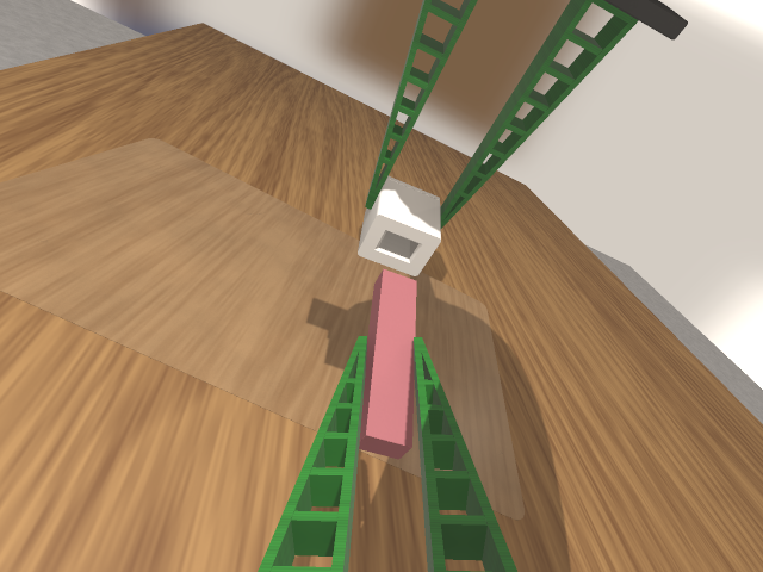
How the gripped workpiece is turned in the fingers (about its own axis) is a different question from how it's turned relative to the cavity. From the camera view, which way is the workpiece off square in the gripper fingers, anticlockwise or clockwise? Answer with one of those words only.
clockwise

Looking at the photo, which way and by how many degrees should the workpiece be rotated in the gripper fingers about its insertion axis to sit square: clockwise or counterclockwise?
counterclockwise, 23°

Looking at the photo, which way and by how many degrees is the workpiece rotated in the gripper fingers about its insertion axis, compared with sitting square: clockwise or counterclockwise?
clockwise, 23°
